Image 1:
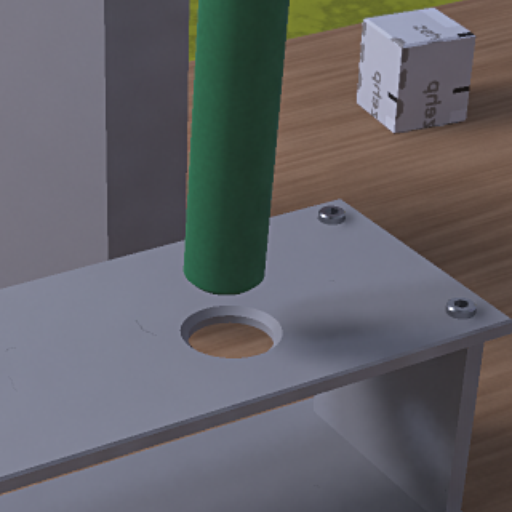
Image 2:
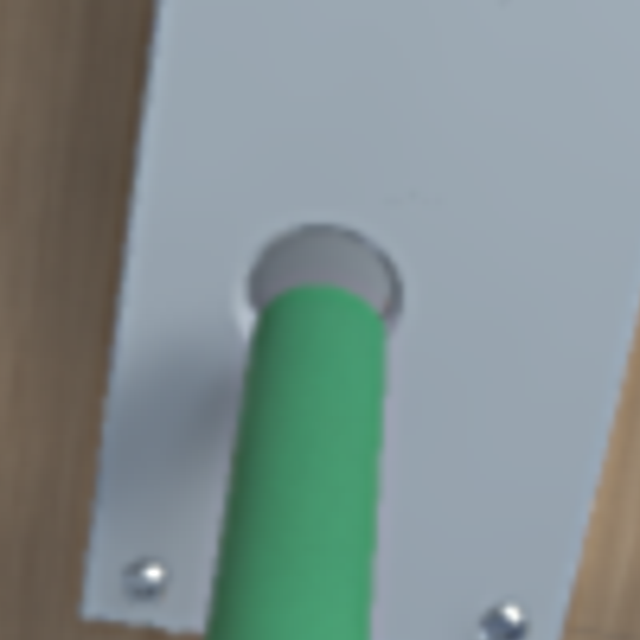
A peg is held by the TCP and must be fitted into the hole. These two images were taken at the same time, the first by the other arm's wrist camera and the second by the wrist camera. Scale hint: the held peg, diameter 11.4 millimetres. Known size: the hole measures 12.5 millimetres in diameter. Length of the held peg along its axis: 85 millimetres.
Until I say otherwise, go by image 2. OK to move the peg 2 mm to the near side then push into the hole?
No. That move goes the wrong way. Swing the peg's back end 3° right, pivoting on its tip. Shift the peg 2 mm to the far side. Then slide it straight in.
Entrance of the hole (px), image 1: [231, 331]
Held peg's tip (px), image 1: [223, 277]
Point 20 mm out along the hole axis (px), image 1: [235, 205]
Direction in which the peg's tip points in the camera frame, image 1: [-0.01, 0.79, 0.61]
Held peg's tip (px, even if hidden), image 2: [319, 338]
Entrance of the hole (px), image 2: [318, 299]
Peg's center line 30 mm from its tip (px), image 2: [296, 551]
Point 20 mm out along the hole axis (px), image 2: [316, 424]
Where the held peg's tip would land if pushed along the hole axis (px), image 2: [320, 283]
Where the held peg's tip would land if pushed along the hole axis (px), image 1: [221, 334]
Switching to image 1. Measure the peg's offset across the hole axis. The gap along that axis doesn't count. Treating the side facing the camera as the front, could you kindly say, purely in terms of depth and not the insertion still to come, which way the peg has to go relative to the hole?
Toward the back
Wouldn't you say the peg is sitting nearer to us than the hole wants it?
Yes
